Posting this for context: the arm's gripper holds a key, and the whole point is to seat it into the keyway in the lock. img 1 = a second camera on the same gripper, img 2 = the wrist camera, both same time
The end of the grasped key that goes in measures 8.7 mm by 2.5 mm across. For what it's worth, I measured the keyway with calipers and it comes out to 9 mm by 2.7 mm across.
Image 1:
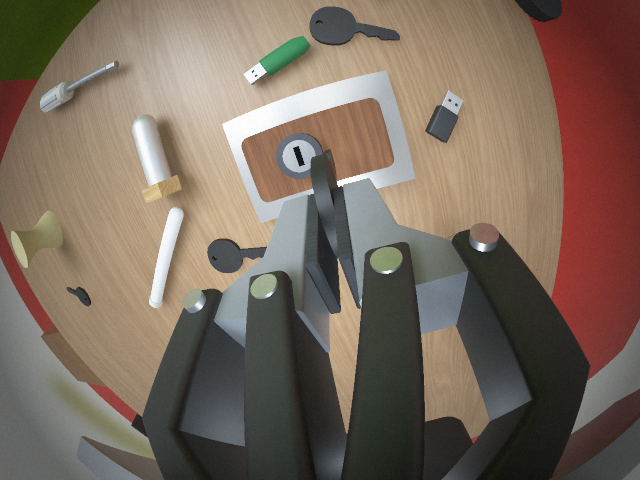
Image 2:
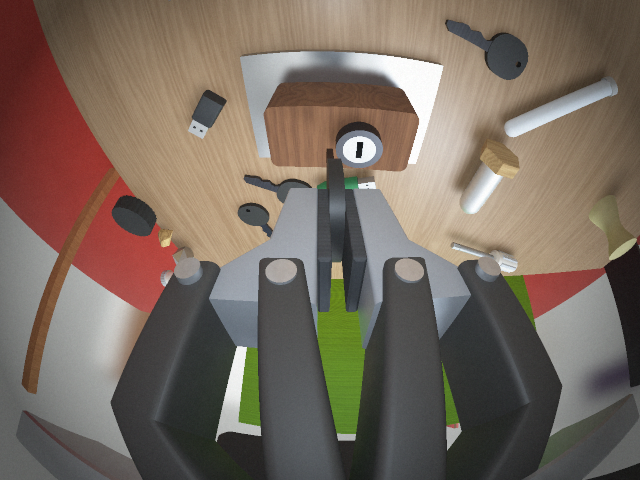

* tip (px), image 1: [328, 152]
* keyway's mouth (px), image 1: [298, 156]
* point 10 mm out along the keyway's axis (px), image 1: [296, 158]
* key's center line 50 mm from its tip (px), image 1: [334, 225]
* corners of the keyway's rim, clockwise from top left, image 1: [292, 147], [298, 145], [305, 164], [299, 166]
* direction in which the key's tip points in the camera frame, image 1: [0.00, -0.65, 0.76]
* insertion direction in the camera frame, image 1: [0.03, -0.41, 0.91]
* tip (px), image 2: [329, 155]
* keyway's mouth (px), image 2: [359, 150]
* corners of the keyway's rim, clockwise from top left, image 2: [357, 141], [363, 142], [361, 158], [355, 157]
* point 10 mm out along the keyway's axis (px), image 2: [360, 164]
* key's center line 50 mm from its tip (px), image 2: [335, 230]
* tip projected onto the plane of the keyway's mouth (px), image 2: [329, 145]
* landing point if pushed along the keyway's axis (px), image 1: [328, 151]
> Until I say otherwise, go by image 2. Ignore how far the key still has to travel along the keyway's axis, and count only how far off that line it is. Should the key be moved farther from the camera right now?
Yes
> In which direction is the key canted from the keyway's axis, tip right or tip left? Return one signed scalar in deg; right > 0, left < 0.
-4
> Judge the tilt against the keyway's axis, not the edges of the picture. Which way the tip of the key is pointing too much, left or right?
It points too much to the left.
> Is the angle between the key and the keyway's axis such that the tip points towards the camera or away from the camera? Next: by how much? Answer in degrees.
away, 16°
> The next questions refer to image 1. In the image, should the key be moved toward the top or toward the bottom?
Bottom
